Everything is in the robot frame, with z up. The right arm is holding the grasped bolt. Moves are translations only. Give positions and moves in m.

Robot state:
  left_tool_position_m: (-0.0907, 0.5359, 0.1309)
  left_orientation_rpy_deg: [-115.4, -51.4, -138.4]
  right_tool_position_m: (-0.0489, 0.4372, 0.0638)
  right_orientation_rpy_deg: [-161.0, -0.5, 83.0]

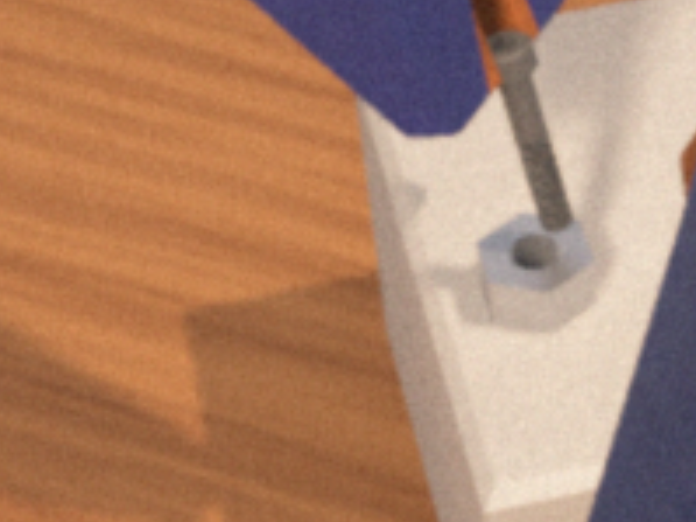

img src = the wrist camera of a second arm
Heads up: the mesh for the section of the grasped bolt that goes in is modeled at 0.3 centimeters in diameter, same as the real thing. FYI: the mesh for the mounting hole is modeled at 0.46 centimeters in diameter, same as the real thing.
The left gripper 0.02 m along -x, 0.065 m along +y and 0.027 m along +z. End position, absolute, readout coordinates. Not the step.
(-0.1107, 0.6009, 0.1579)

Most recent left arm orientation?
[-115.4, -51.4, -138.4]

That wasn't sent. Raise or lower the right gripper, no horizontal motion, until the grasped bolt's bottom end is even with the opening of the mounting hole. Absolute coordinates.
(-0.0489, 0.4372, 0.0611)
